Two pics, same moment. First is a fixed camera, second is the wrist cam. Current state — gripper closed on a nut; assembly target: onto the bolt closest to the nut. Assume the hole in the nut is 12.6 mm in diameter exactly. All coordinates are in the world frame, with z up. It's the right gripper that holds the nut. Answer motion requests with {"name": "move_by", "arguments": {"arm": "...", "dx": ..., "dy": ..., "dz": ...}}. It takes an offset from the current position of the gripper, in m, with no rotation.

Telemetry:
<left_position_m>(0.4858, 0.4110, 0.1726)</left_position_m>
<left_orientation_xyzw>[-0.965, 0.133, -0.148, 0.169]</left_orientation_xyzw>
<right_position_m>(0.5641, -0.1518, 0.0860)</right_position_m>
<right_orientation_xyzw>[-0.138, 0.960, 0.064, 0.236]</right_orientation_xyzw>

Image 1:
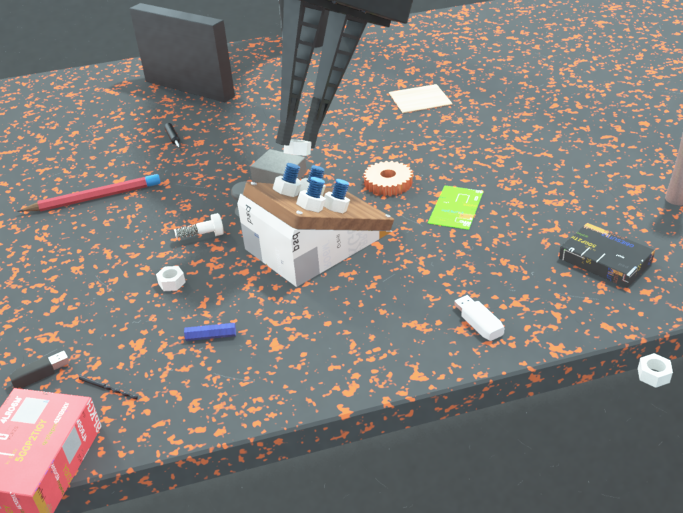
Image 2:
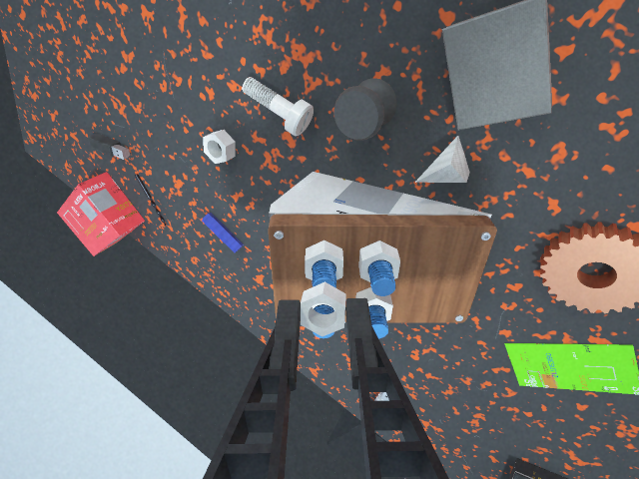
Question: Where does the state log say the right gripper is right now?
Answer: (0.5641, -0.1518, 0.0860)
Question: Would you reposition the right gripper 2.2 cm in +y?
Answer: {"name": "move_by", "arguments": {"arm": "right", "dx": 0.0000, "dy": 0.0220, "dz": 0.0000}}
